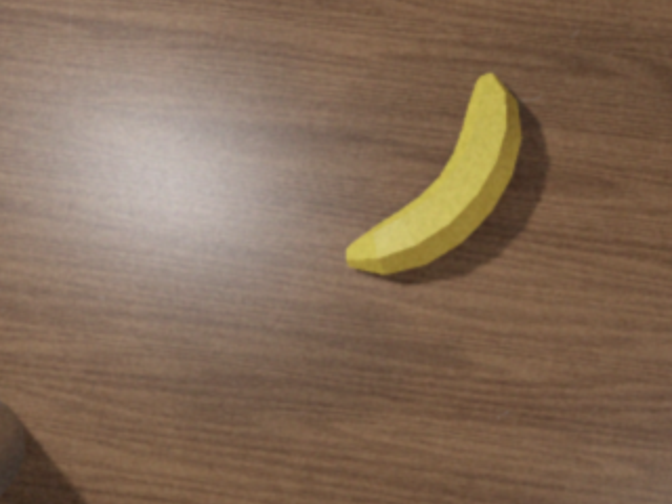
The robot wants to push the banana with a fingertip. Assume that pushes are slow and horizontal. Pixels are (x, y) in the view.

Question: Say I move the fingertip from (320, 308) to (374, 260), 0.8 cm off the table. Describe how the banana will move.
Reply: It slides along with almost no turn.
